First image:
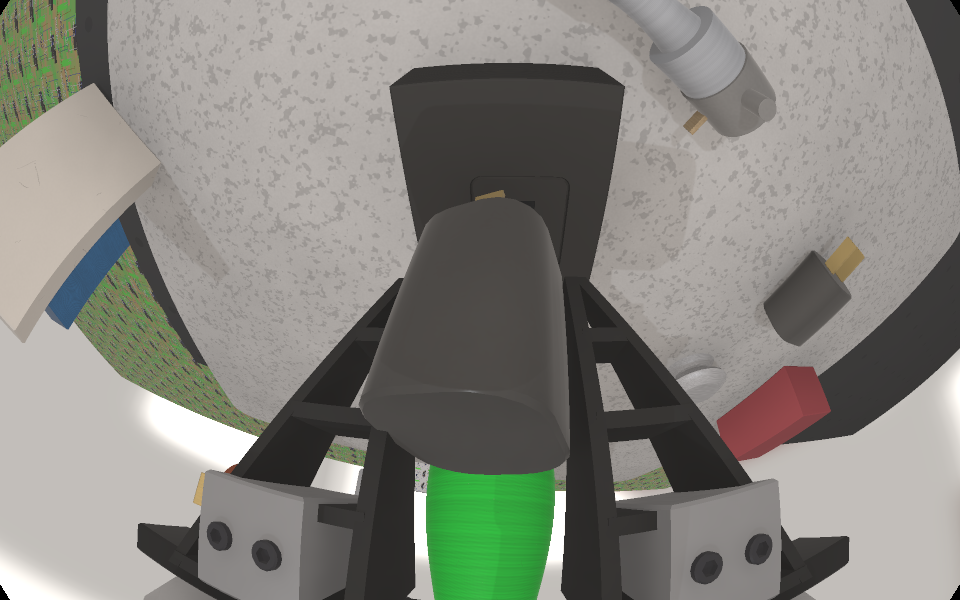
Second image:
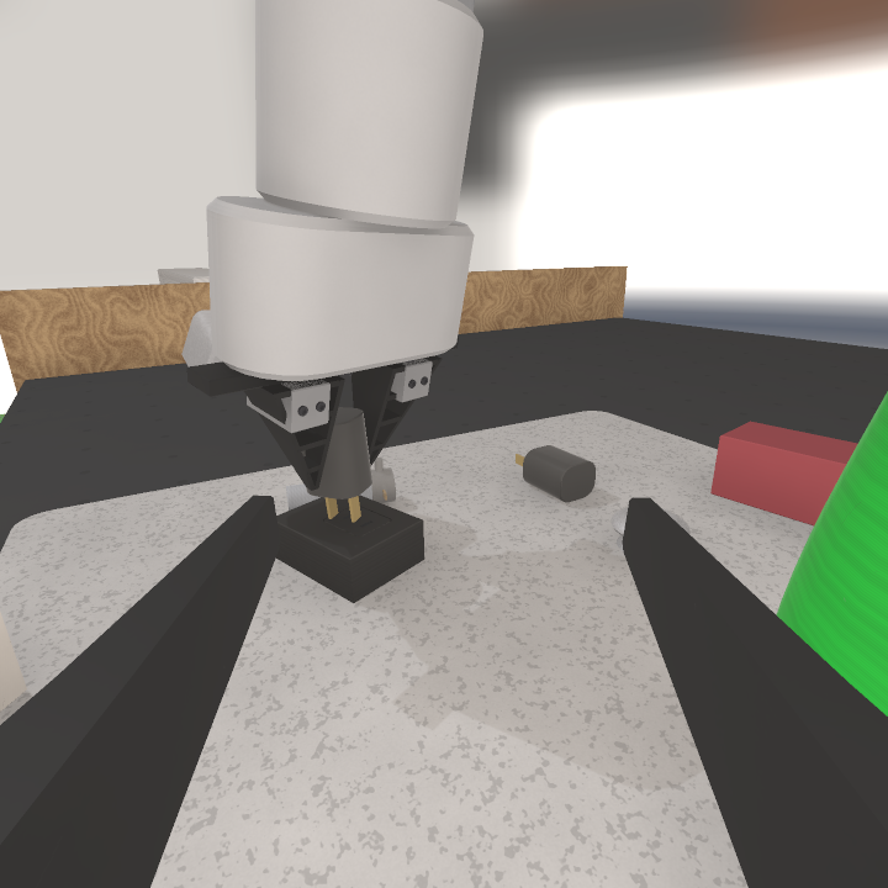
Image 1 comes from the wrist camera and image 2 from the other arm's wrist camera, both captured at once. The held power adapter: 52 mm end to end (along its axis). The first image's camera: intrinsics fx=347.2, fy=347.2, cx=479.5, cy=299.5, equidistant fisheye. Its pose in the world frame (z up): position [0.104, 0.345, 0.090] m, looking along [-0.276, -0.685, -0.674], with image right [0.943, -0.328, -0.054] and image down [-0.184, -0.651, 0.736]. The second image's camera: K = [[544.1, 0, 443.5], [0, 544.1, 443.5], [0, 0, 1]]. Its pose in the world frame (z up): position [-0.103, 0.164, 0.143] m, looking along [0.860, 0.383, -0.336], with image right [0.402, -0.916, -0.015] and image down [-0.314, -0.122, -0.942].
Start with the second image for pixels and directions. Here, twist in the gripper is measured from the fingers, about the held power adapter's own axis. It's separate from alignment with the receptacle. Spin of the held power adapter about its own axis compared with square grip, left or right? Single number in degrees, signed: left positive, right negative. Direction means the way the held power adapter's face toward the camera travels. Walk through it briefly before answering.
Across its leading end, its midline runs from [332, 516] to [358, 519]
Square in the fingers, that would run from [335, 514] to [354, 522]
So it's rolled about 18° right
Answer: -18
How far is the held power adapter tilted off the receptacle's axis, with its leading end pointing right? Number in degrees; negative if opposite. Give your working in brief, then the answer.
Leading end at [345, 518]
30 mm back along its center line: [335, 460]
If it were straight, that would be at [340, 459]
The difference has a component of 4.2 px left
At about 2.23 px/mm, that's 4.2 / 2.23 = 1.9 mm
Its back end leans asin(1.9 / 30) = 4° that way, so its leading end points right
Answer: 4
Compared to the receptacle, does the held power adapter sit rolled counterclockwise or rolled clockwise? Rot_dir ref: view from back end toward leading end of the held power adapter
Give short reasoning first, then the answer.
Across its leading end, its midline runs from [332, 516] to [358, 519]
Matched to the receptacle, that would run from [335, 514] to [354, 522]
So it's rolled about 19° counterclockwise
Answer: counterclockwise
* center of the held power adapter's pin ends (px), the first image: [500, 218]
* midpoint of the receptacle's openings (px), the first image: [519, 227]
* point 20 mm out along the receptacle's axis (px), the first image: [522, 287]
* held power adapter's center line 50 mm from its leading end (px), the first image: [471, 433]
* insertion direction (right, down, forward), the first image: [0.05, -0.74, 0.67]
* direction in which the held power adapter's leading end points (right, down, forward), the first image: [0.11, -0.72, 0.69]
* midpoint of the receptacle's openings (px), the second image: [357, 520]
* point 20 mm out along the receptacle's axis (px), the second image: [354, 481]
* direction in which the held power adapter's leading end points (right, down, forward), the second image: [0.07, 0.93, 0.36]
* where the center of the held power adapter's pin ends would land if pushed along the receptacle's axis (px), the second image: [345, 521]
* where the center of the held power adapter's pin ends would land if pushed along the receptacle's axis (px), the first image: [500, 214]
